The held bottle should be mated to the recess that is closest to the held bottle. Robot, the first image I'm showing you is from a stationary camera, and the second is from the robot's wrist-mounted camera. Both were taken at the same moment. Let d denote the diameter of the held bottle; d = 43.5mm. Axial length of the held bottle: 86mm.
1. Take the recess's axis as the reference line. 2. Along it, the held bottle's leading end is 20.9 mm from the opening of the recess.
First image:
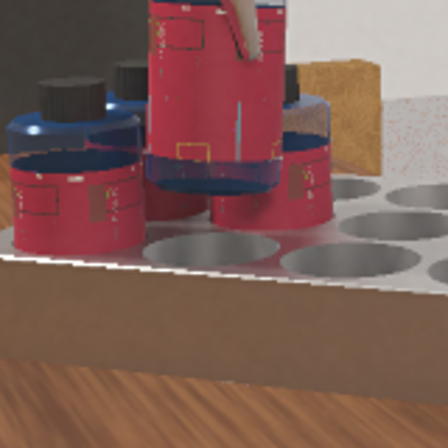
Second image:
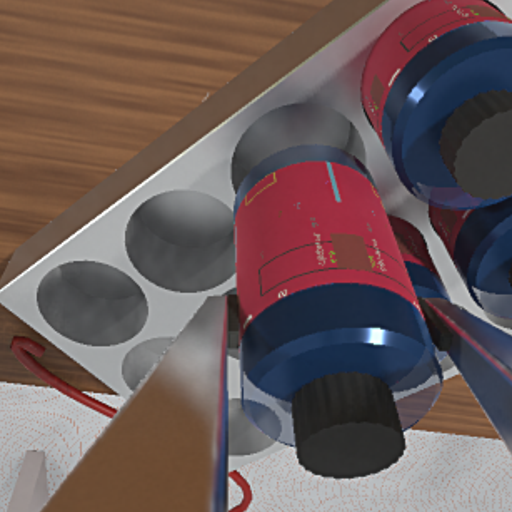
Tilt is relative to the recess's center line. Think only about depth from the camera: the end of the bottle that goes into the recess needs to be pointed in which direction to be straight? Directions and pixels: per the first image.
Away from the camera
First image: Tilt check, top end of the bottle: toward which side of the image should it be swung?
Left
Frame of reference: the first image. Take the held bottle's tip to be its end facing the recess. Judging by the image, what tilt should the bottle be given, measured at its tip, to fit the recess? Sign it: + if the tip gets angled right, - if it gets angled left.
4°
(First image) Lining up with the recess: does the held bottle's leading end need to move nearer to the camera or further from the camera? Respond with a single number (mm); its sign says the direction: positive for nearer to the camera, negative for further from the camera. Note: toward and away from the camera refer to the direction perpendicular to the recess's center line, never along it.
0.7
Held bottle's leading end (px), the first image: (213, 186)
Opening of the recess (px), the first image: (211, 248)
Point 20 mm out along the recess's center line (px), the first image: (209, 189)
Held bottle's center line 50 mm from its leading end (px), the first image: (218, 32)
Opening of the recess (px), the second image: (297, 170)
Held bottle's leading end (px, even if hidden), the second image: (303, 205)
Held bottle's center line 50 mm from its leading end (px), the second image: (326, 323)
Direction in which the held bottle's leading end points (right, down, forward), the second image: [0.00, -0.71, 0.70]
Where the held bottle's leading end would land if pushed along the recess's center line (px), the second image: (297, 174)
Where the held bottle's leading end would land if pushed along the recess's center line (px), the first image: (215, 248)
